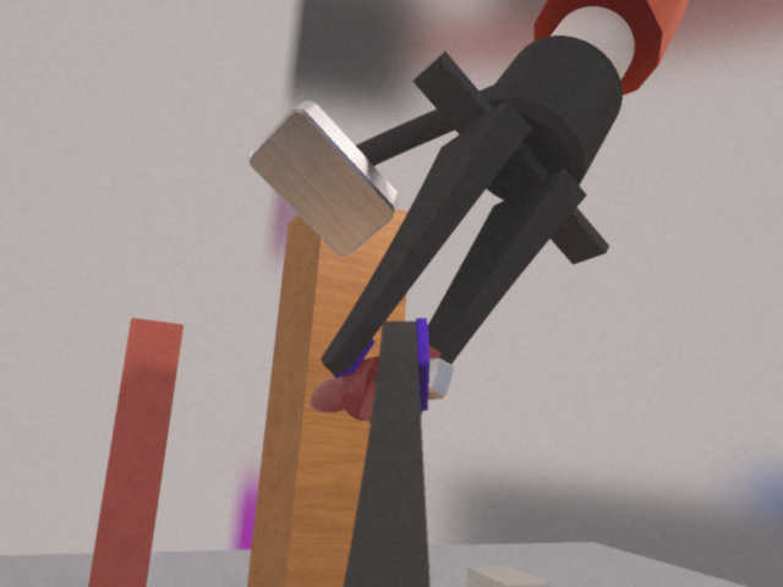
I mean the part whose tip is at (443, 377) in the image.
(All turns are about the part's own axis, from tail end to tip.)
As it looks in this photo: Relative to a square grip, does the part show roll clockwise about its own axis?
No
